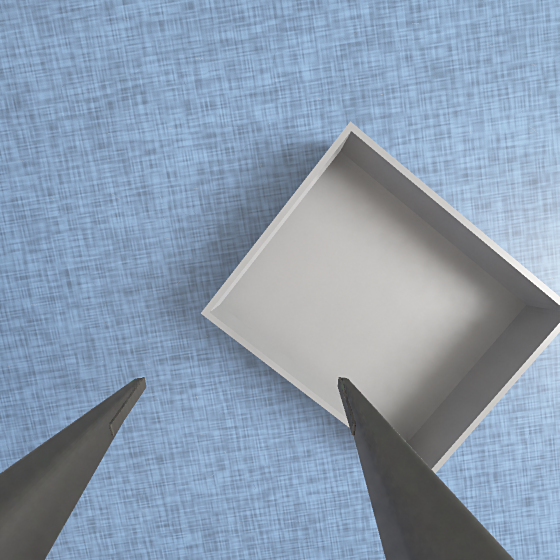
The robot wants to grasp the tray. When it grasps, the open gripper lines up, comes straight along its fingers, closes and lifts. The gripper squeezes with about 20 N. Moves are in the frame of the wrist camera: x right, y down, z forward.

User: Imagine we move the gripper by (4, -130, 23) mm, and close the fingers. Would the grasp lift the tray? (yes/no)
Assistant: no

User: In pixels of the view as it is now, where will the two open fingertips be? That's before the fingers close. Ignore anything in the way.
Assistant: (171, 149) and (336, 149)

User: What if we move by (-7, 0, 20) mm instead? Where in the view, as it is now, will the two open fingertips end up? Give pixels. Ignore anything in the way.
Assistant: (150, 369) and (317, 368)

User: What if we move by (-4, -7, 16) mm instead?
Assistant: (152, 358) and (324, 358)
